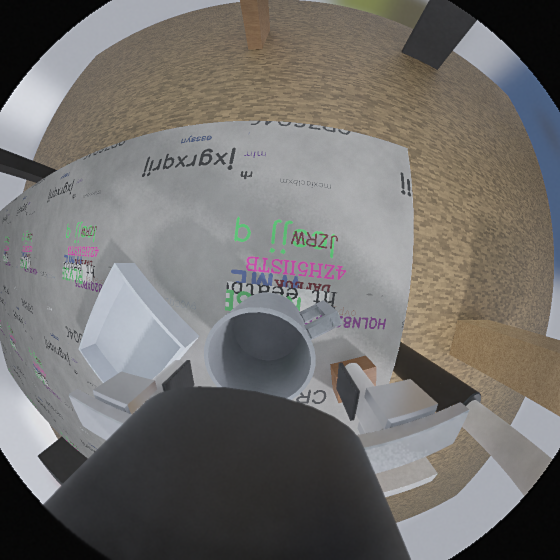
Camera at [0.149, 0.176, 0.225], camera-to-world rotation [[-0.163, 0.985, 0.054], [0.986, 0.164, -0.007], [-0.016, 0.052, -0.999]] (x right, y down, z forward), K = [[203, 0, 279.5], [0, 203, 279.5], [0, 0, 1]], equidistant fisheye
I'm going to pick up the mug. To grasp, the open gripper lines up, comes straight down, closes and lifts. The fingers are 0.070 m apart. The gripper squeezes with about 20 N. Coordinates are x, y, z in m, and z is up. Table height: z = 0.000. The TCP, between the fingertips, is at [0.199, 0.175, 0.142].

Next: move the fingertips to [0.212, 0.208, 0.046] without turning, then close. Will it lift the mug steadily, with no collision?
Yes.

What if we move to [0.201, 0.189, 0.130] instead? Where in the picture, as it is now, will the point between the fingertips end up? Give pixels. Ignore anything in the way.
[291, 372]
